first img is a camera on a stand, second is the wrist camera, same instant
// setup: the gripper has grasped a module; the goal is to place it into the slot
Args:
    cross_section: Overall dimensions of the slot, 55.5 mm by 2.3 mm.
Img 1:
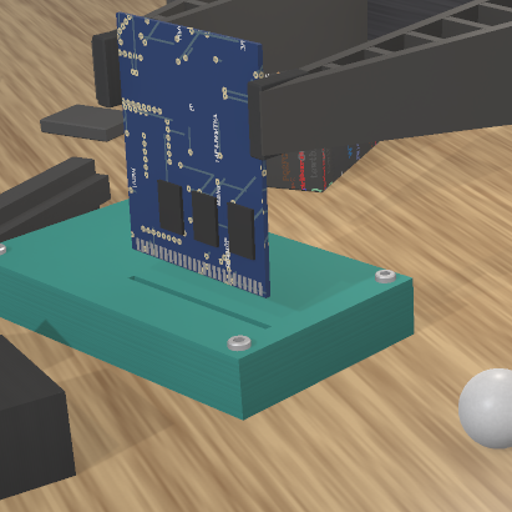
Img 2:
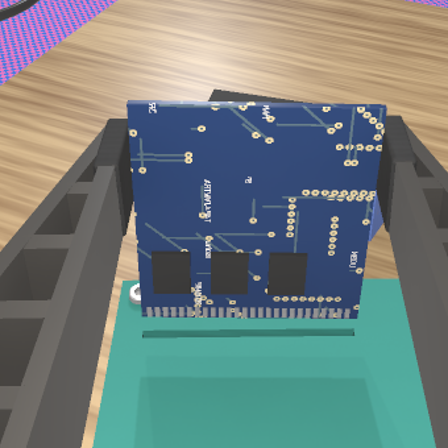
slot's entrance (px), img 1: (197, 301)
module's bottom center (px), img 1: (198, 272)
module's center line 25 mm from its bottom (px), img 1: (194, 183)
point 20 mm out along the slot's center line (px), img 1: (191, 232)
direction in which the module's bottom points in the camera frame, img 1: [-0.01, 0.92, 0.39]
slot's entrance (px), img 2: (249, 333)
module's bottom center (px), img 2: (250, 315)
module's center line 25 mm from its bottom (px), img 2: (252, 245)
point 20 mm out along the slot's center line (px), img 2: (250, 277)
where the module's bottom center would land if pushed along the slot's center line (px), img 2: (249, 337)
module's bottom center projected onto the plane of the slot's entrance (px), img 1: (201, 299)

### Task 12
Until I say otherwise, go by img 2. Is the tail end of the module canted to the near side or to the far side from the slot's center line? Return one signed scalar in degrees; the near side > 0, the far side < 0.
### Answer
2

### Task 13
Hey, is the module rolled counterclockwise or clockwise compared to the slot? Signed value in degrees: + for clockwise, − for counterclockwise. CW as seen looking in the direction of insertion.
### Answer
1

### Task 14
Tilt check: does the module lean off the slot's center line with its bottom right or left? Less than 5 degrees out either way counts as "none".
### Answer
none

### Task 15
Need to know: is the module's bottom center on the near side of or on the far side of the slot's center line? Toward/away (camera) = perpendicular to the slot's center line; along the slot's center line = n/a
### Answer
near side

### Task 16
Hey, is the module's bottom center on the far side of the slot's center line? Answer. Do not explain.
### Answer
no
